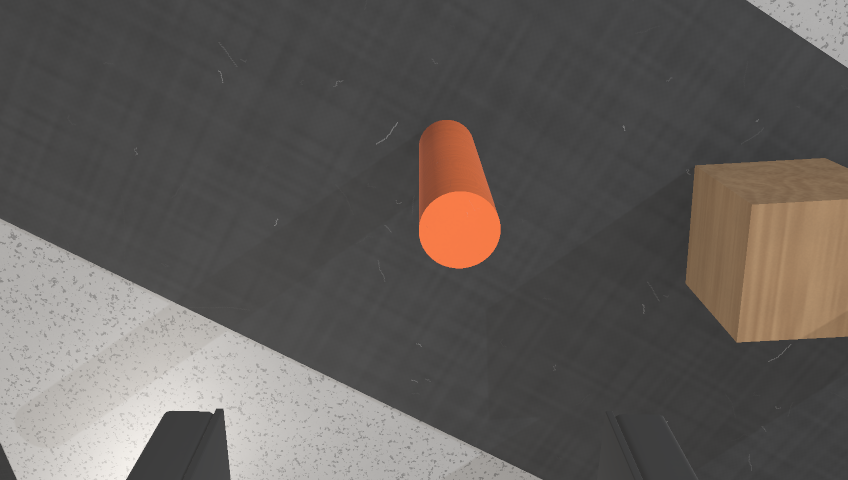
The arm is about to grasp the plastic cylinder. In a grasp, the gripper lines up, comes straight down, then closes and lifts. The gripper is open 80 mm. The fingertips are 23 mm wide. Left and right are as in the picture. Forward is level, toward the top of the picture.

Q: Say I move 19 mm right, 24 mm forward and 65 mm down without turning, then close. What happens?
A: The fingers miss it, and close on air.

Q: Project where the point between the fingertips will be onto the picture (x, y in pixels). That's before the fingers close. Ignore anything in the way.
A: (482, 243)
